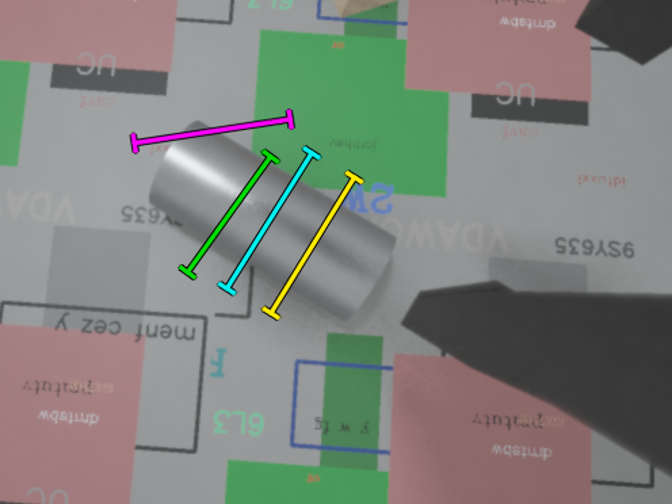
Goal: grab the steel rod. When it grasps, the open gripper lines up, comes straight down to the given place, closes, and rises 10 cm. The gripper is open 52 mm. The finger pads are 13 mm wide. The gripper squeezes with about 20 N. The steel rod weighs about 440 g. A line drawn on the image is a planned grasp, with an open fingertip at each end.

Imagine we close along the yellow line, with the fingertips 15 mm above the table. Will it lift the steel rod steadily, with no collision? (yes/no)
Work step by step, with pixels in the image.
Open fingertips: [271, 313] and [354, 177]
Way in: clear.
The fingers overlap it by 17 mm from their tips.
Width at the pads: 31 mm
Once gripped, the pads press on it head-on.
Weight: about 440 g
Center of mass: [271, 220], 16 mm horizontally from the middle of where it's gripped
The pads can hold that.
Answer: yes
